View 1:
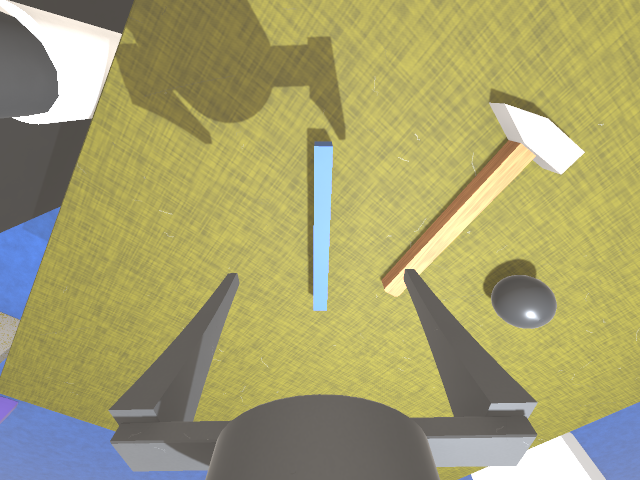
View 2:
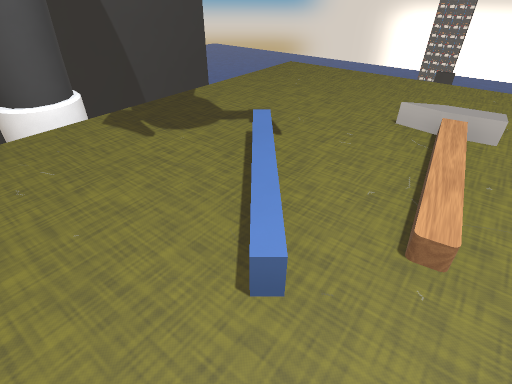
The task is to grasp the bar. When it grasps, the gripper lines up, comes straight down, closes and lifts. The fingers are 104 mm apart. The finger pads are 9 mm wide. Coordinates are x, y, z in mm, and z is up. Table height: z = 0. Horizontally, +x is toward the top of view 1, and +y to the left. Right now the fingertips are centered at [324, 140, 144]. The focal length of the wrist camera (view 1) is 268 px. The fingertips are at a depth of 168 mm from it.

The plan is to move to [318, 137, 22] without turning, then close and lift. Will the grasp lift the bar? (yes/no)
yes

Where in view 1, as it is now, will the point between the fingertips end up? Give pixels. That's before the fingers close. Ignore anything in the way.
[323, 210]
